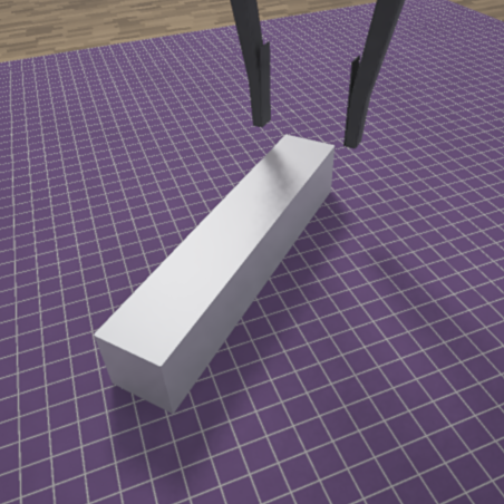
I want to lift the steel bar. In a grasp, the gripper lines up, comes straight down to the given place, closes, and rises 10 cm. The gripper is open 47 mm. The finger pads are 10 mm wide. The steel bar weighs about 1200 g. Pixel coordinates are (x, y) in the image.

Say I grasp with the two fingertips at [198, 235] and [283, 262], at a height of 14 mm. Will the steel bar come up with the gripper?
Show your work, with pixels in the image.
Way in: clear.
The fingers overlap it by 18 mm from their tips.
Width at the pads: 30 mm
Once gripped, the pads press on it head-on.
Weight: about 1200 g
Center of mass: [241, 245], 1 mm horizontally from the middle of where it's gripped
The pads can hold that.
Answer: Yes
